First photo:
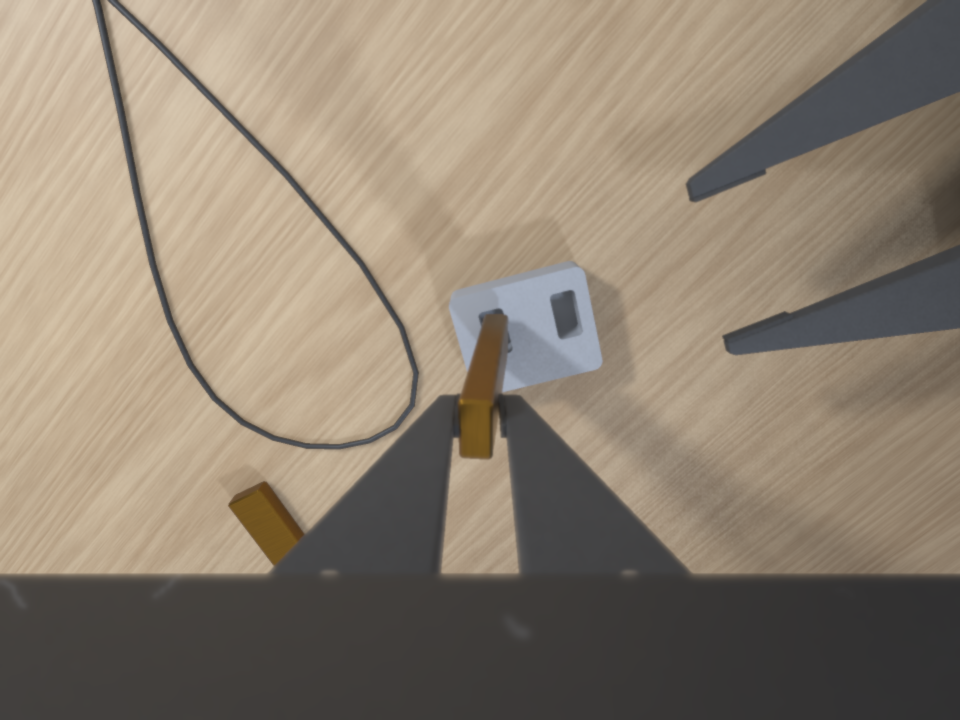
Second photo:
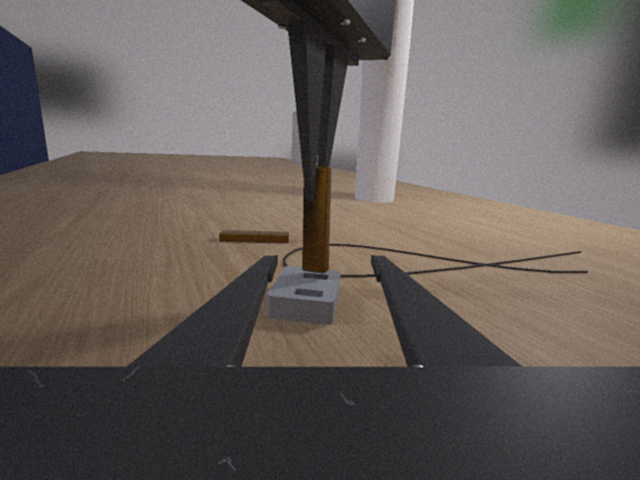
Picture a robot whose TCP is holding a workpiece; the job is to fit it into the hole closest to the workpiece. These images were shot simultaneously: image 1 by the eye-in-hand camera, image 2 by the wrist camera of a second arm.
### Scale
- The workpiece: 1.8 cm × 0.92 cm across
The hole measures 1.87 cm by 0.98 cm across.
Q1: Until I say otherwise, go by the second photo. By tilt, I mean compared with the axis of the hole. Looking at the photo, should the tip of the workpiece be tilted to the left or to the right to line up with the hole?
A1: To the left.
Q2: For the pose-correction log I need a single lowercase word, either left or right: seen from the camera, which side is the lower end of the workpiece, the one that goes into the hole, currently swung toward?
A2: right
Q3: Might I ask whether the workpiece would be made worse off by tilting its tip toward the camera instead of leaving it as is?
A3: Yes
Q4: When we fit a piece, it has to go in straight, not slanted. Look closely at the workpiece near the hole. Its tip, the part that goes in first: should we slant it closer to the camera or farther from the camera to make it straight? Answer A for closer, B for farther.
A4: B
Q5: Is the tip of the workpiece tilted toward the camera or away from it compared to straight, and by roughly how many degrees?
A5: Toward the camera, 7°
